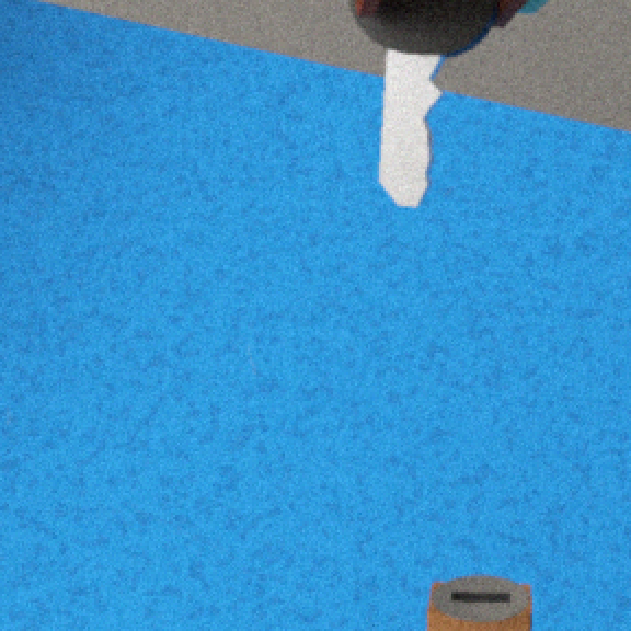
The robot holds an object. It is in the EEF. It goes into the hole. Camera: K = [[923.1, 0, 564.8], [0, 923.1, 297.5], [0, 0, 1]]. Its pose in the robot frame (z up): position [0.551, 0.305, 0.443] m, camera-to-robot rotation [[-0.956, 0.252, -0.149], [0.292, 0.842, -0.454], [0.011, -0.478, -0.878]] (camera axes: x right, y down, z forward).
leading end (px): (410,205)
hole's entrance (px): (481,597)
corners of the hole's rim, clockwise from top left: (451,592), (510,593), (510,603), (450,601)
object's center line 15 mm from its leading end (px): (417,94)
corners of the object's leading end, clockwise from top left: (398,205), (404,204), (421,206), (416,206)
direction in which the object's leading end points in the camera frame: [-0.09, 0.98, 0.15]
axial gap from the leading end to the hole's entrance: 56.3 mm
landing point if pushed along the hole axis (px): (399,588)
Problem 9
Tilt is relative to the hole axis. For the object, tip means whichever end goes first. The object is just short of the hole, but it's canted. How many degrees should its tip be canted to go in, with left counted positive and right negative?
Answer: -2°
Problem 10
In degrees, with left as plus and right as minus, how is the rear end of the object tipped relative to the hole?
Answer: -2°
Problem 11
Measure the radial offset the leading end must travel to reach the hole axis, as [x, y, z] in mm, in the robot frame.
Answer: [-11.2, 4.9, 0.9]
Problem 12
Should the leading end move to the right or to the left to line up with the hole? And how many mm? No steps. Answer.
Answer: 11.9 mm right
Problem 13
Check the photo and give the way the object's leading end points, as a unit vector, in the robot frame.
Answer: [0.31, 0.73, -0.60]
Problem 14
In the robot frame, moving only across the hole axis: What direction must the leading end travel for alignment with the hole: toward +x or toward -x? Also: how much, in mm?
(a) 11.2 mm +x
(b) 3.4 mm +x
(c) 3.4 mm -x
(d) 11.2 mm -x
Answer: d
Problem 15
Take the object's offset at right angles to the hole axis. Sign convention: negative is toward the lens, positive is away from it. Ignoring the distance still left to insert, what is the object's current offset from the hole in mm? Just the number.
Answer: 2.9
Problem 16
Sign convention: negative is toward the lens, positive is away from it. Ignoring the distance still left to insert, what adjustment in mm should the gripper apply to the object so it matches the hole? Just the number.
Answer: -2.9
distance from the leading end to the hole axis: 12.2 mm
